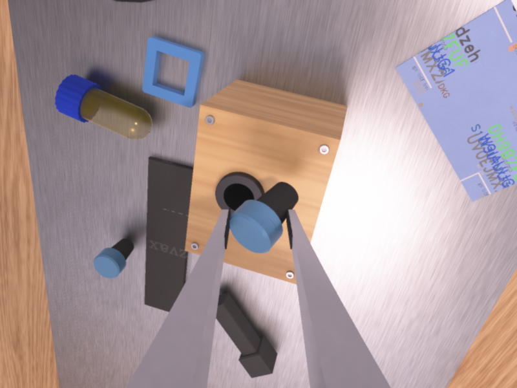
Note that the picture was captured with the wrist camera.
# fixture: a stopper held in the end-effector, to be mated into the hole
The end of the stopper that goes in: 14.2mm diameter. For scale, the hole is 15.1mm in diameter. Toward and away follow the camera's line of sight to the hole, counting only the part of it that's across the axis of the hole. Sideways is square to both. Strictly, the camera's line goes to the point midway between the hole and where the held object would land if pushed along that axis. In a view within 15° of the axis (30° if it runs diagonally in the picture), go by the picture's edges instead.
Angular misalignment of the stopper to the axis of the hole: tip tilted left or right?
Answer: right

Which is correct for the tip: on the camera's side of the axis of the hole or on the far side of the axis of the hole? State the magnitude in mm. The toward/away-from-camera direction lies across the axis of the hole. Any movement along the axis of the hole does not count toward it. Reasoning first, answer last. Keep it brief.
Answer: Tip at [286, 193], hole at [238, 197]
Gap along the axis ≈ 10.6 mm
Pushed straight in, it lands at [291, 182]
Its miss has a component of 37.8 px towards the camera
Scale that way ≈ 1.92 px/mm
Offset = 37.8 / 1.92 = 19.7 mm
Answer: camera's side, 19.7 mm

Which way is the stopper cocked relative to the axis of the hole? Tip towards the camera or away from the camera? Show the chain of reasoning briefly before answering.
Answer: If it were straight, the stopper would be seen about 28° from end-on
It's seen about 52° from end-on
Its rear end leans 52 - 28 = 24° away from the camera, so its tip points towards the camera
Answer: towards
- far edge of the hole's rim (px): [232, 209]
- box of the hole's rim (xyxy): [223, 183, 254, 212]
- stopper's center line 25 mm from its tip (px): [252, 230]
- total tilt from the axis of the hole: 27 degrees
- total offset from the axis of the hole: 26.6 mm
